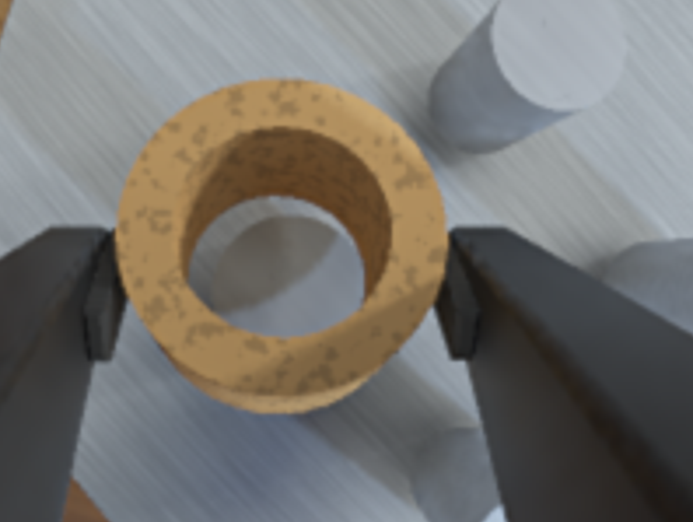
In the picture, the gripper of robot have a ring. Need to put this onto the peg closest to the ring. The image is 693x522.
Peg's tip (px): (290, 293)
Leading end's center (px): (276, 280)
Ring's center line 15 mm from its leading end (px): (281, 237)
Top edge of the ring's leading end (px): (275, 156)
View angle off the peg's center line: 3°
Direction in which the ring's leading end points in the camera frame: [-0.03, 0.41, 0.91]
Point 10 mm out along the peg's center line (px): (294, 296)
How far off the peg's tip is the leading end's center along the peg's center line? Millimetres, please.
Hard to tell from nearly end-on: roughly 0 to 8 mm. A side view would settle it.
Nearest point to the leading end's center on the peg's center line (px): (292, 295)
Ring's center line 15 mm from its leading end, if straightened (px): (279, 284)
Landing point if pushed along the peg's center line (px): (275, 279)
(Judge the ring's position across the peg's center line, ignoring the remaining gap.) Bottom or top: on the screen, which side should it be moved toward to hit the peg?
bottom
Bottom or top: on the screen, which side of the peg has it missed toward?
top
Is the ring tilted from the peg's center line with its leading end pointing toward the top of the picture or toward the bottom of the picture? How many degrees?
Down, 15°
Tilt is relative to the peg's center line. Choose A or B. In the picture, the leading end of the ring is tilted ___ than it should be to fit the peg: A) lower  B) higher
A
